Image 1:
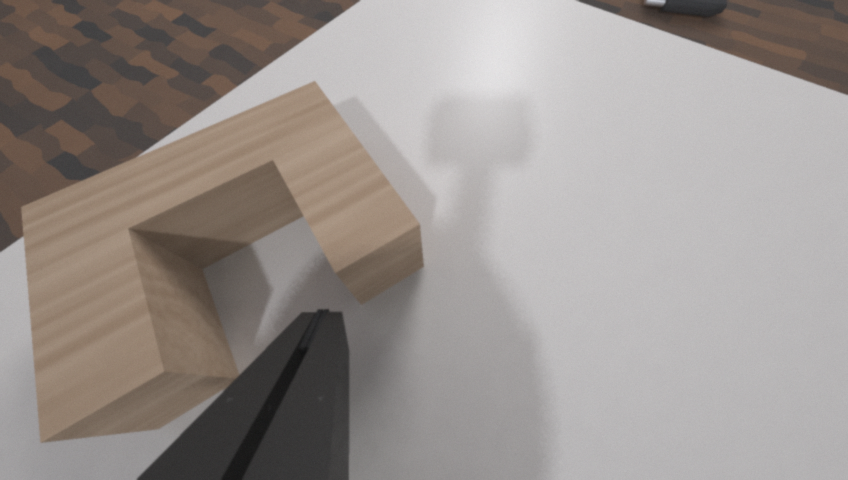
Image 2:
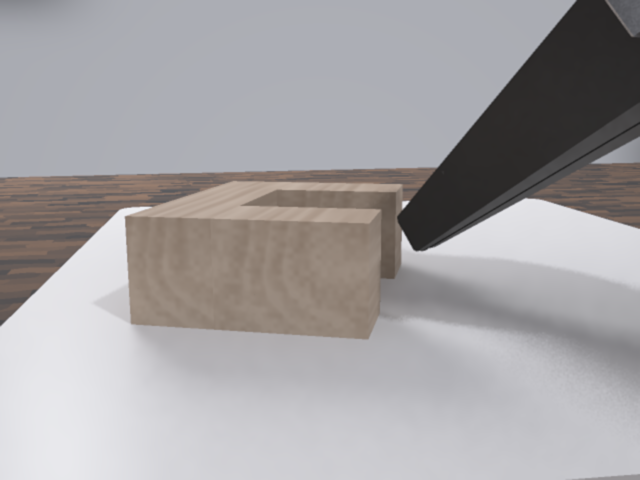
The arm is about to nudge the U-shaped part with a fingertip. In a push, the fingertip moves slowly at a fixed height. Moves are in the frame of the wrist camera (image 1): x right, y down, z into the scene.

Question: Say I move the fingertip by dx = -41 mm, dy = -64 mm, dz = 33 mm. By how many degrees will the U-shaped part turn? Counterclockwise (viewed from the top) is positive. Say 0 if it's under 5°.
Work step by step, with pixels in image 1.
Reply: The push goes from [327, 328] to [248, 140].
In image 1, it goes mostly up.
The center of mass is at [238, 228]. Projected to the push's height, it's at [233, 224].
The push's line passes right of the center of mass.
Pushing up, right of the center of mass, turns it counterclockwise.
Answer: 25

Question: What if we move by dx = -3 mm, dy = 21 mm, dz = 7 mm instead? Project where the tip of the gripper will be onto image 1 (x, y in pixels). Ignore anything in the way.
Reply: [325, 389]

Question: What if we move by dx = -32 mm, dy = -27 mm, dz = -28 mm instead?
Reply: [126, 231]

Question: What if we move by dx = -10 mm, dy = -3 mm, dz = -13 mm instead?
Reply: [271, 329]
